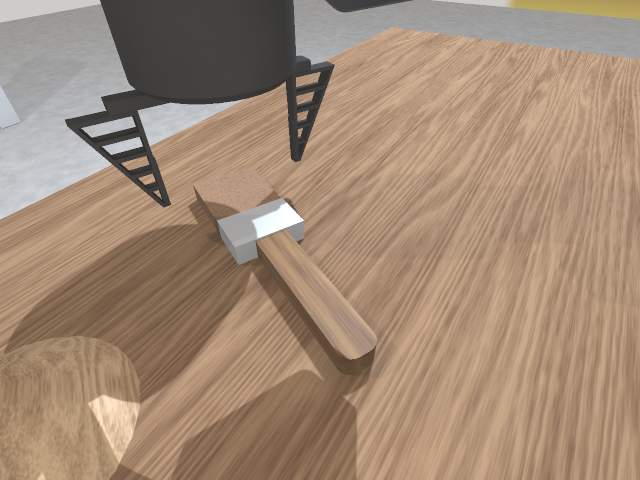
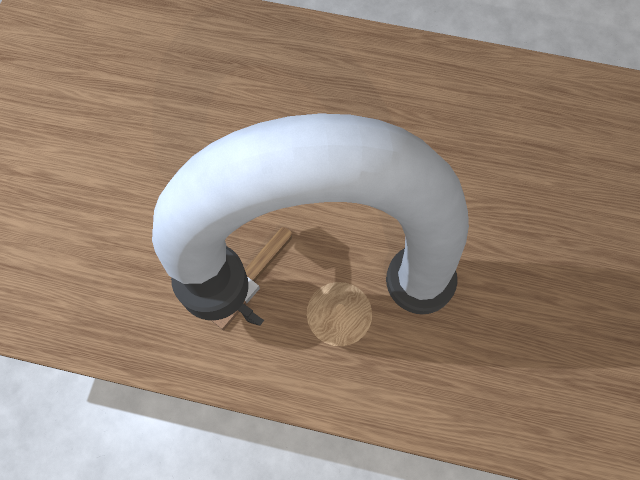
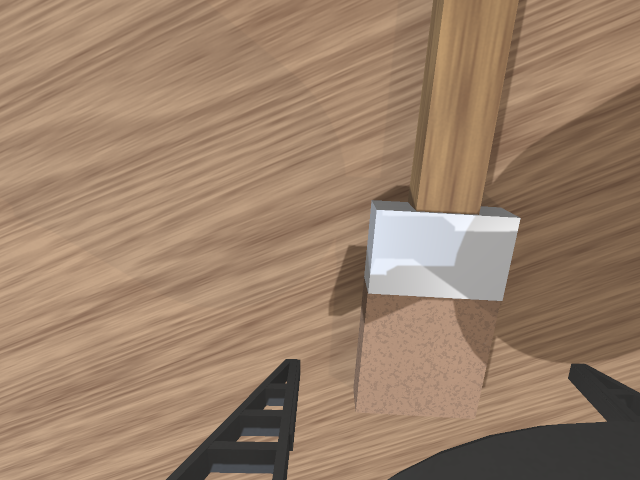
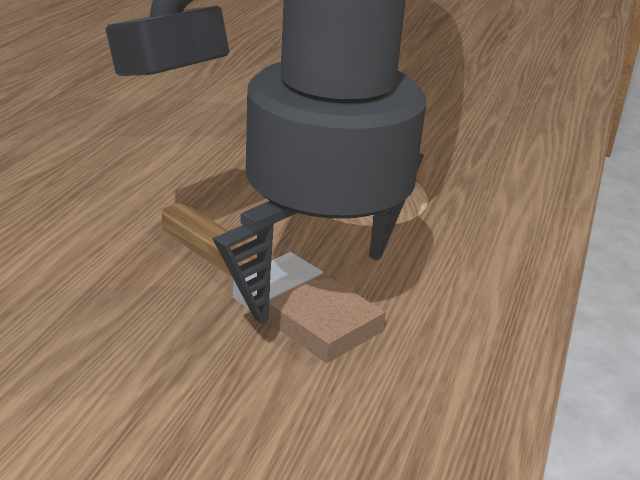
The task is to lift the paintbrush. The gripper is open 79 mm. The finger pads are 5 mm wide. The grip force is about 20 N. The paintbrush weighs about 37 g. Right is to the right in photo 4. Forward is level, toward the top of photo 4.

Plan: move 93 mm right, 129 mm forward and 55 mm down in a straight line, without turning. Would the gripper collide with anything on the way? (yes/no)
yes
